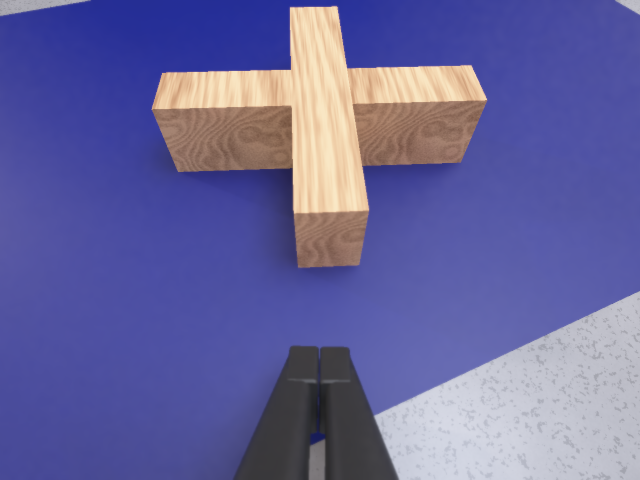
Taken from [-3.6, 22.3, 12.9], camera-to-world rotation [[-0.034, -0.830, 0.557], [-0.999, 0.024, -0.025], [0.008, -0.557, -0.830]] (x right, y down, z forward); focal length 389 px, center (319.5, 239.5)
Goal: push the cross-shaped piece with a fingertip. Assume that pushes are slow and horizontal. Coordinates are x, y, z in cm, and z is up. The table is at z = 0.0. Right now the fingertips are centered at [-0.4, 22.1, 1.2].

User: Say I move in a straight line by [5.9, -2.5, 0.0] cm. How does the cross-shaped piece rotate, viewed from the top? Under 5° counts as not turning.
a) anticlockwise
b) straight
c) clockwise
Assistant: a

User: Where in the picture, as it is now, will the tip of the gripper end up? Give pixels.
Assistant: [380, 211]

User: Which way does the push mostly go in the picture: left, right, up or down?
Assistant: up

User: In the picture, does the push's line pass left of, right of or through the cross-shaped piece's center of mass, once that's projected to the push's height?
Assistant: Right of it

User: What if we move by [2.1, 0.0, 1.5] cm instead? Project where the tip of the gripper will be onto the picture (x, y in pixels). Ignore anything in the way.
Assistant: [317, 282]

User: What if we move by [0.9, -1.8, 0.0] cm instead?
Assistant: [377, 340]
